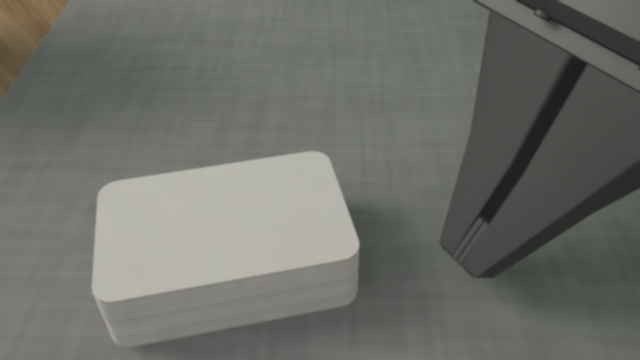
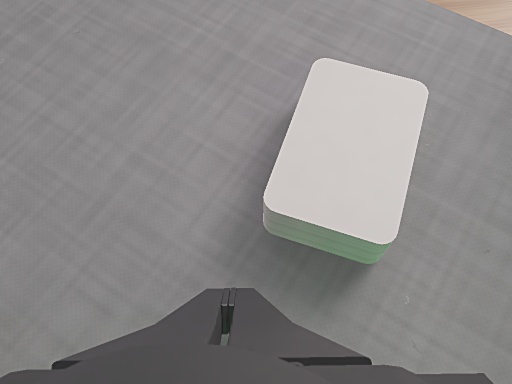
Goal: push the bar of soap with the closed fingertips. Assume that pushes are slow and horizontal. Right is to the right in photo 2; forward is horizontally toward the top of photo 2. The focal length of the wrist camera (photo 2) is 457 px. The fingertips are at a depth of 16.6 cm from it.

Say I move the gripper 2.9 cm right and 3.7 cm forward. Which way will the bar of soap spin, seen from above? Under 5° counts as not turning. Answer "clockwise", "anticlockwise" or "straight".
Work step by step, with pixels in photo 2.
The push goes from [230, 301] to [304, 208].
In photo 2, it goes mostly up.
The center of mass is at [345, 156].
The push's line passes through the center of mass.
Pushing up, through the center of mass, slides it with almost no turn.
Answer: straight
